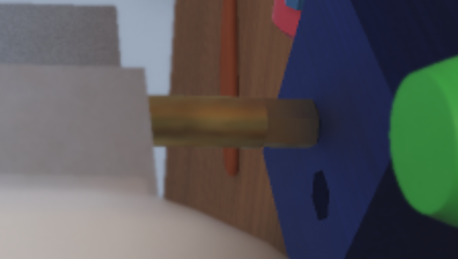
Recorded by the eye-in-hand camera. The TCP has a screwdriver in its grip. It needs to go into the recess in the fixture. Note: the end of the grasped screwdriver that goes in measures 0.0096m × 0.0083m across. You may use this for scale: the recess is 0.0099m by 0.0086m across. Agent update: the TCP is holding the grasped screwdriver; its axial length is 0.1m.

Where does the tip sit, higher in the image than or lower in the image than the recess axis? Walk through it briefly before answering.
Tip at [313, 123], recess at [320, 195]
Gap along the axis ≈ 0.3 mm
Pushed straight in, it lands at [314, 124]
Its miss has a component of 71.4 px toward the top of the picture
Scale that way ≈ 5.5 px/mm
Offset = 71.4 / 5.5 = 13.0 mm
Answer: Higher
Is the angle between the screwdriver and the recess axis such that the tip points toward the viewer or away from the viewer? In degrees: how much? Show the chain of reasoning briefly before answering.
Tip at [313, 123]
20 mm back along its center line: [206, 121]
If it were straight, that would be at [205, 123]
The difference has a component of 0.6 px toward the viewer
At about 1.01 px/mm, that's 0.6 / 1.01 = 0.6 mm
Its back end leans asin(0.6 / 20) = 2° that way, so its tip points away from the viewer
Answer: Away, 2°
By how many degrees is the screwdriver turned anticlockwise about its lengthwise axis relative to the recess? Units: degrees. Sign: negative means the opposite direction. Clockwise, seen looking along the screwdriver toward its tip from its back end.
0
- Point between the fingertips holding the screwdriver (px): [51, 101]
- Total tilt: 2°
